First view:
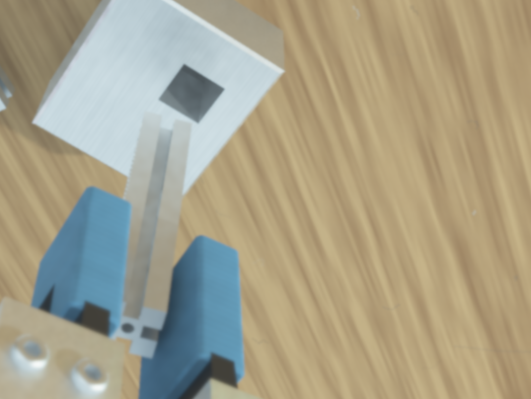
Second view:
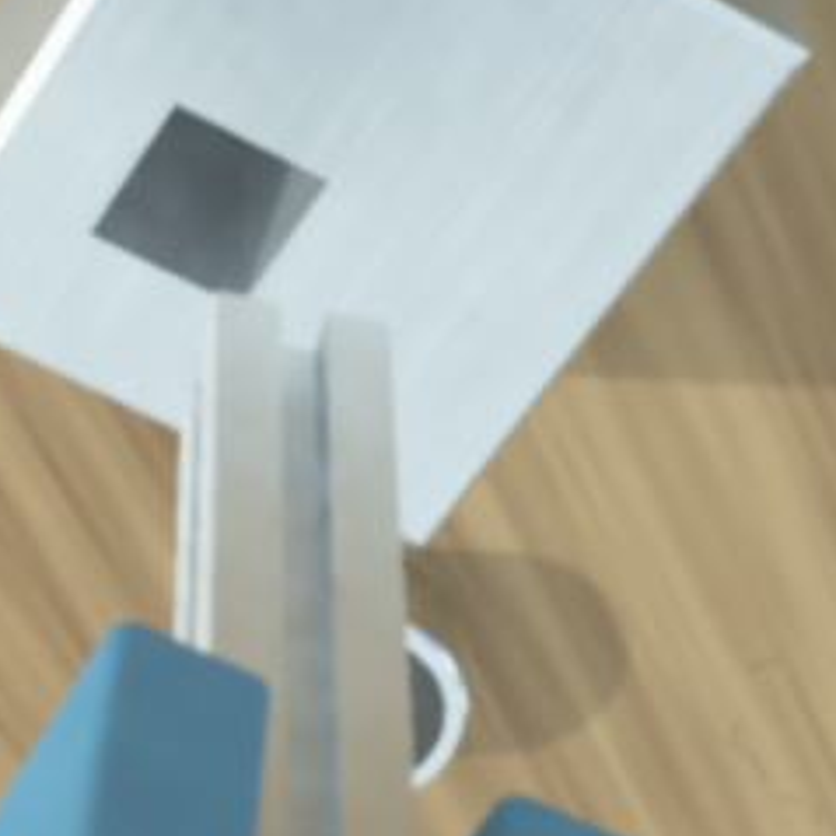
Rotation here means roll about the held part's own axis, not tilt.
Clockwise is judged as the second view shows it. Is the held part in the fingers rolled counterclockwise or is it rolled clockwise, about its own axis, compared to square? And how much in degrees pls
Counterclockwise, 15 deg

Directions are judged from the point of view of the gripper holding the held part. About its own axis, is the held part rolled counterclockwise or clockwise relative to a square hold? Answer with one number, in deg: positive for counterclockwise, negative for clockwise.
+15

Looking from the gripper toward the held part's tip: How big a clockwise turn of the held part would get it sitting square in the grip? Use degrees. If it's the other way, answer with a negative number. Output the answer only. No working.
+15

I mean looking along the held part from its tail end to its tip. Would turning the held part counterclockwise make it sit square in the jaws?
No
